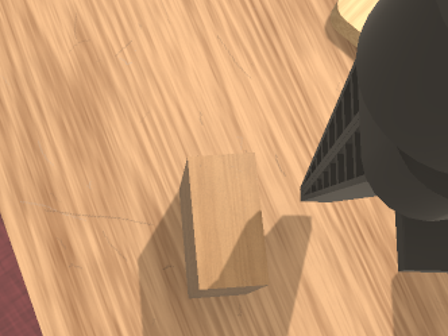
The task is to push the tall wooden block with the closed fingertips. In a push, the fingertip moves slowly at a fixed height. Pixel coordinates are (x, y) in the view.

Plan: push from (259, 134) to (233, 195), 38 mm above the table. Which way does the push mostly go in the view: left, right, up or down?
down

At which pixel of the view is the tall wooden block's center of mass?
(218, 231)

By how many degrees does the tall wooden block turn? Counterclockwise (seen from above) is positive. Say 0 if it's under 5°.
0
